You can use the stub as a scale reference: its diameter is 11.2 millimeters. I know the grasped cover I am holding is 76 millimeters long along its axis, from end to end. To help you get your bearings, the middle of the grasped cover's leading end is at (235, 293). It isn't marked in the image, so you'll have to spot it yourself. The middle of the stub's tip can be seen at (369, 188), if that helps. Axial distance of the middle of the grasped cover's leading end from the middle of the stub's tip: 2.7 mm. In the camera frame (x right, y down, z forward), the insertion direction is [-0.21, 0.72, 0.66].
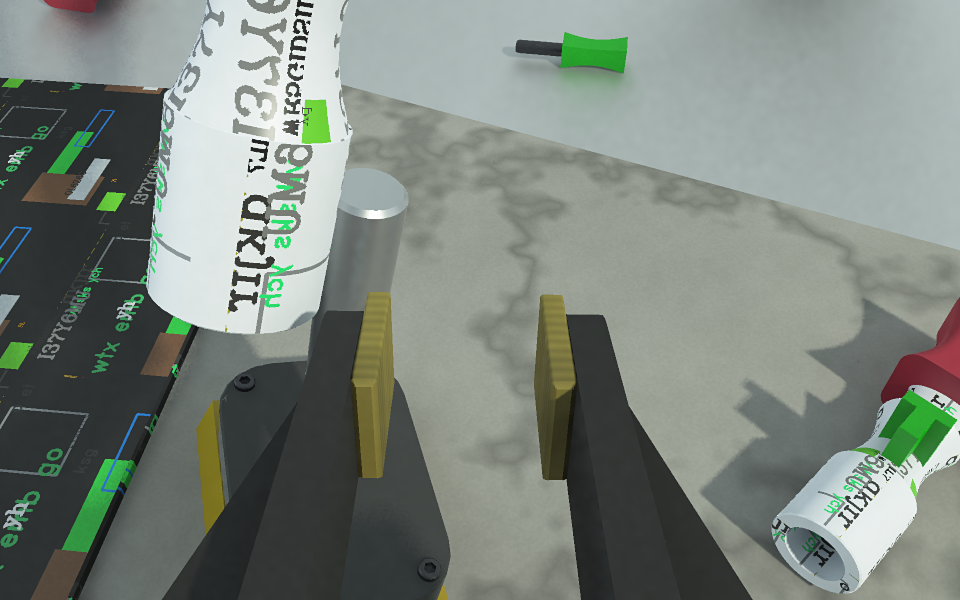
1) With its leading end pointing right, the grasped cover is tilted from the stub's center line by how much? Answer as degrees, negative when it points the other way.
-4

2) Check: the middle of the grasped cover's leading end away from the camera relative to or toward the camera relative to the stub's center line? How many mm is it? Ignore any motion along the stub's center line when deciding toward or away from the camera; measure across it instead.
toward, 25.8 mm

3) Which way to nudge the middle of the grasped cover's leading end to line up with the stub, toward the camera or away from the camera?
away

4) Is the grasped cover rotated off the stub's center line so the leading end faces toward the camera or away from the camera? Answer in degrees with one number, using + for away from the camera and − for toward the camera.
-17

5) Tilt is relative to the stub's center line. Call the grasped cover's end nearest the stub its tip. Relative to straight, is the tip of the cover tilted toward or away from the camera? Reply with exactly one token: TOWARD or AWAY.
TOWARD
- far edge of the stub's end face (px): (369, 168)
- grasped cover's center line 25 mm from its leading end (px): (268, 64)
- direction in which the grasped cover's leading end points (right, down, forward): [-0.25, 0.88, 0.41]
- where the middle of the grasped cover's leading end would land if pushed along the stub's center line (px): (235, 310)
